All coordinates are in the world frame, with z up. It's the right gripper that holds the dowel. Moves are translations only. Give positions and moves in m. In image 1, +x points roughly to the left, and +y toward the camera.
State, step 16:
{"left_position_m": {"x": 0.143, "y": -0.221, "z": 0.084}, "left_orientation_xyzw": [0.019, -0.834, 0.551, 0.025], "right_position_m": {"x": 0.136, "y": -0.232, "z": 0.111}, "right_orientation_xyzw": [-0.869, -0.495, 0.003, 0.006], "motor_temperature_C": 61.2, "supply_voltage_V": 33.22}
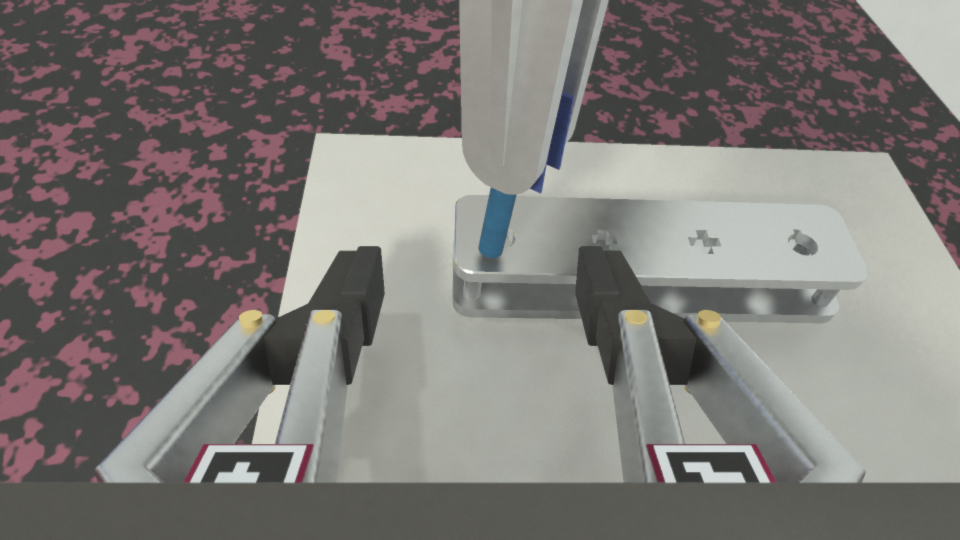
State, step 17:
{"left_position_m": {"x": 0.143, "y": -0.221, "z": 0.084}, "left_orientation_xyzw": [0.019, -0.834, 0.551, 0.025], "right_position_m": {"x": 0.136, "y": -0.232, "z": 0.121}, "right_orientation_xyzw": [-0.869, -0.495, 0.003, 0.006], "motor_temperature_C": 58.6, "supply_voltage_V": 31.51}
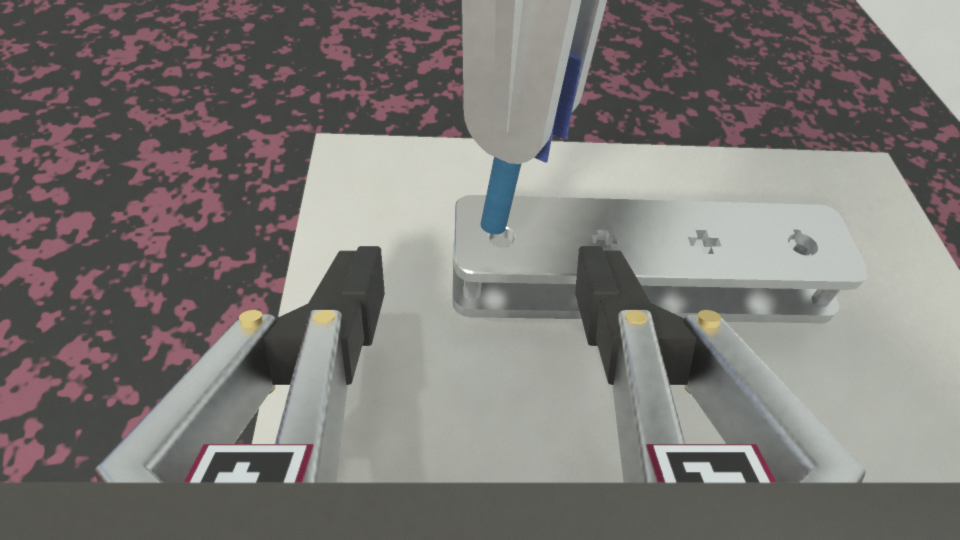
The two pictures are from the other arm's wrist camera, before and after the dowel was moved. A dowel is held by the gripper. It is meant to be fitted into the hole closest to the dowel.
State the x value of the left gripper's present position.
0.143

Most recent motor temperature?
58.6 C

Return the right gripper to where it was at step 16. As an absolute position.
{"x": 0.136, "y": -0.232, "z": 0.111}
